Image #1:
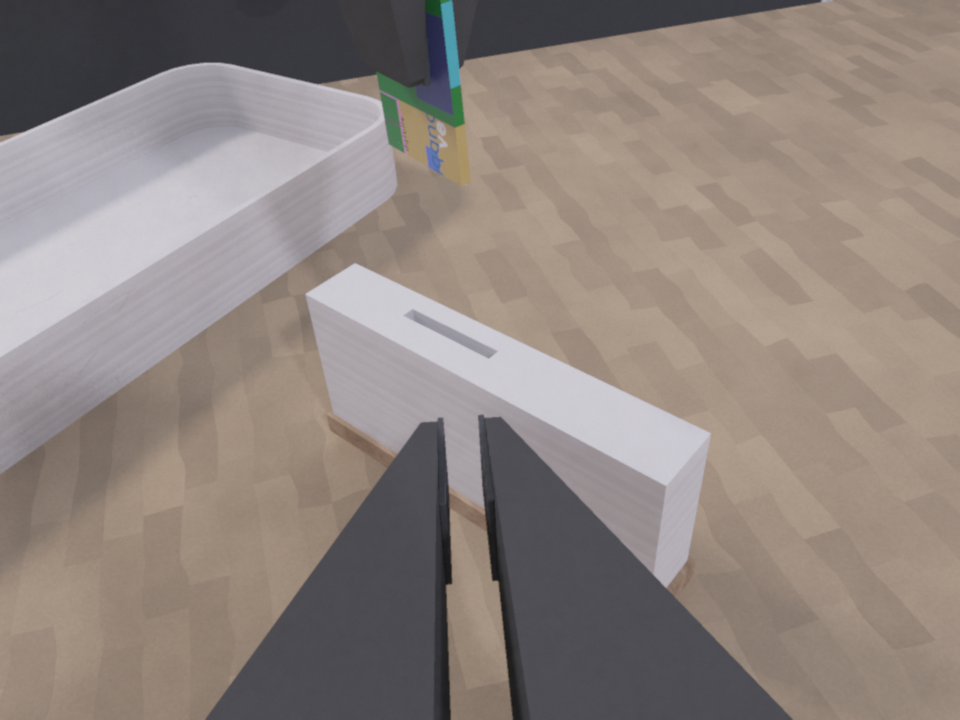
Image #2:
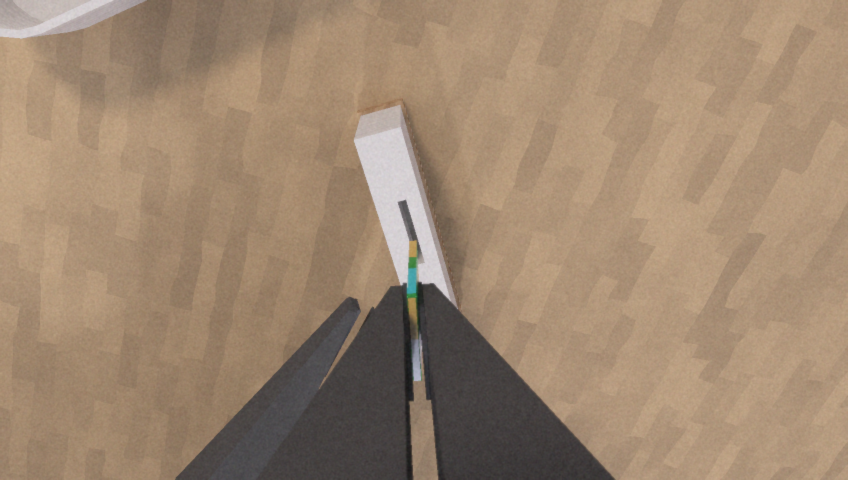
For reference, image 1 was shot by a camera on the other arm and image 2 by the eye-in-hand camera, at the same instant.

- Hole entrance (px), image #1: (449, 332)
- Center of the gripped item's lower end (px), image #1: (428, 163)
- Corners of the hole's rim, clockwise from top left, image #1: (402, 315), (412, 308), (498, 351), (488, 358)
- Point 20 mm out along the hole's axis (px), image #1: (441, 254)
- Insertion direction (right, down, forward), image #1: [0.05, 0.76, 0.65]
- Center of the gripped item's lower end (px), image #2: (415, 278)
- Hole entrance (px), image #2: (411, 233)
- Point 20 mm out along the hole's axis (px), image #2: (412, 257)
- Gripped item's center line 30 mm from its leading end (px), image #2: (414, 335)
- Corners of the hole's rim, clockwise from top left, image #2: (397, 201), (406, 199), (424, 262), (416, 264)
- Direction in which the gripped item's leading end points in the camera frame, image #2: [-0.01, -0.39, 0.92]
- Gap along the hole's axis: 3.92 cm
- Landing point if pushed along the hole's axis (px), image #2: (412, 227)
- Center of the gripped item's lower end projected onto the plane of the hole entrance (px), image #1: (444, 327)
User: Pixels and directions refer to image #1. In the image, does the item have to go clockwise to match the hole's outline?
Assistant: No.
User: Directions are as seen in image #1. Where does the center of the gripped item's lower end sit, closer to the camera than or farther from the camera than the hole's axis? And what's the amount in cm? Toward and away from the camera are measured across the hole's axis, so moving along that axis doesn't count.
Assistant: Farther, 0.20 cm
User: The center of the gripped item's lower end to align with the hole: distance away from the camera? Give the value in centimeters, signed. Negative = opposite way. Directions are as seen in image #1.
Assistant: -0.20
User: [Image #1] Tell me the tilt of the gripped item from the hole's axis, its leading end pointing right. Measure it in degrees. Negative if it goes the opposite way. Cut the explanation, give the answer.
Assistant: 2
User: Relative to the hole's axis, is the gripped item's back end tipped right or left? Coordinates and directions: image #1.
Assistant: Left
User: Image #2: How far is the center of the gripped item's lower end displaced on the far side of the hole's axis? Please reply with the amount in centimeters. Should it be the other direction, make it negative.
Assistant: -0.22
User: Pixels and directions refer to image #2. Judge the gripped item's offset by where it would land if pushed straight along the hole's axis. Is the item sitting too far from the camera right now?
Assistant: No
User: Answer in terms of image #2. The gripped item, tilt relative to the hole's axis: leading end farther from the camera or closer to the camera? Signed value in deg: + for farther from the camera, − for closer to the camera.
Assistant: 1
